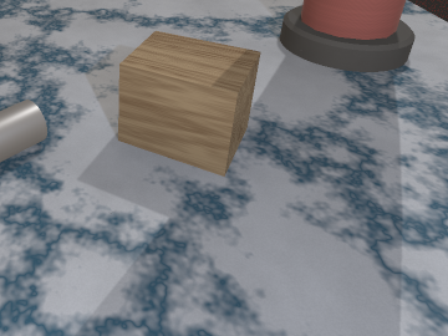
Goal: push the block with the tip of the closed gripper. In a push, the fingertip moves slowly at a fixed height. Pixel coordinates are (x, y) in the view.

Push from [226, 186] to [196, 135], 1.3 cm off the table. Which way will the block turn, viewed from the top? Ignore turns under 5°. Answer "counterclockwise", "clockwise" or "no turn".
counterclockwise
